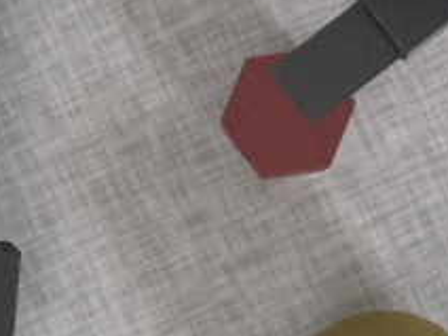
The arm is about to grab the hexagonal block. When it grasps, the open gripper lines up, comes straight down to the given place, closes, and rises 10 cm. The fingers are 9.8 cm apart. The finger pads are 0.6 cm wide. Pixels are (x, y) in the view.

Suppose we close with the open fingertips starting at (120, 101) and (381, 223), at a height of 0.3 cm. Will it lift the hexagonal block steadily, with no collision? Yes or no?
No
